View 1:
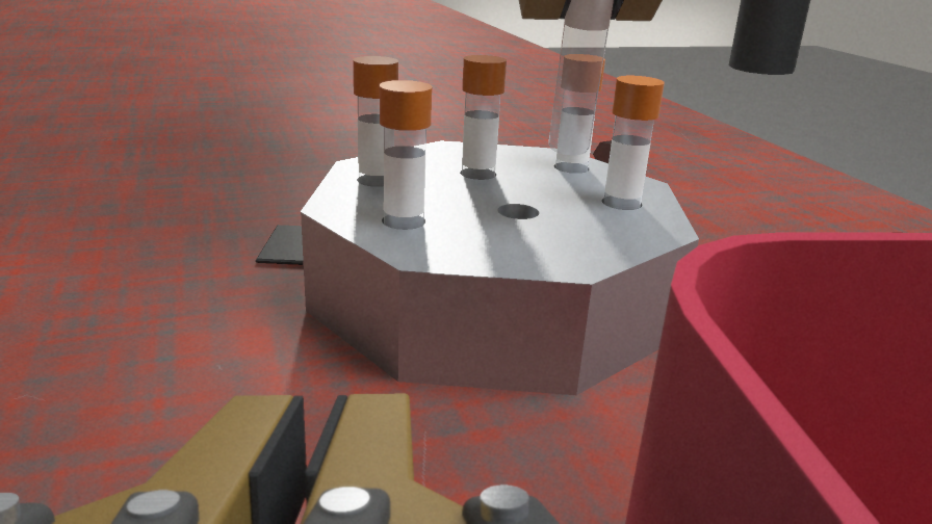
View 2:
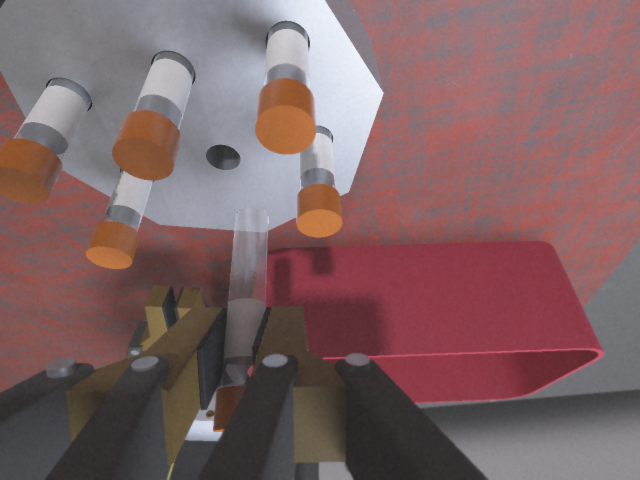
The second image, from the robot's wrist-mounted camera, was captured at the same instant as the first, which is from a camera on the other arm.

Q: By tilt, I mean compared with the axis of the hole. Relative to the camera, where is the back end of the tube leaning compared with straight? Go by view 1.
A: Toward the camera
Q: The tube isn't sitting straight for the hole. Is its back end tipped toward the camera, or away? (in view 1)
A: Toward
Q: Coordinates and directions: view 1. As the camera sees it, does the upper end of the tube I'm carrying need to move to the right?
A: No
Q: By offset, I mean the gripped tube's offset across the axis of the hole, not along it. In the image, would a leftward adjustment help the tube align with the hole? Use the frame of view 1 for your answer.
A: Yes
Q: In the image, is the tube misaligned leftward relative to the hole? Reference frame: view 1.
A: No
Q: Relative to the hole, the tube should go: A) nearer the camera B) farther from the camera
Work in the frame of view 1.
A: B
